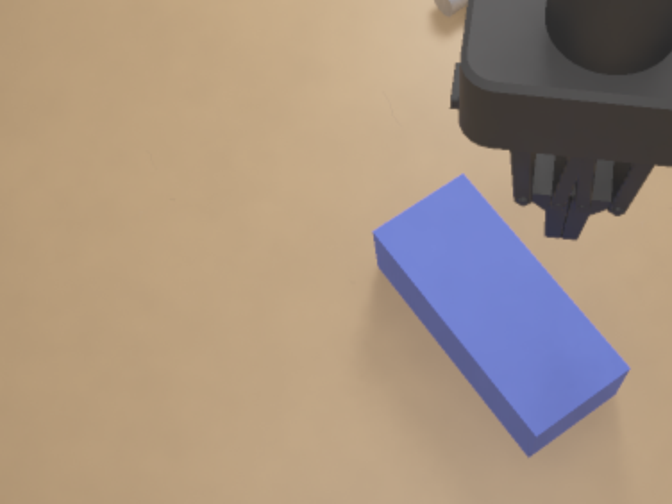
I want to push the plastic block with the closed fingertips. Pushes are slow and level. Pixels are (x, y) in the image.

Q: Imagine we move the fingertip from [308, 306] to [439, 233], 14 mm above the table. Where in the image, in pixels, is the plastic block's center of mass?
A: [495, 314]

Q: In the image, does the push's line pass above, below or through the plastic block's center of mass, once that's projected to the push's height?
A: Above it

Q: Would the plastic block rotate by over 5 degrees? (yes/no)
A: yes
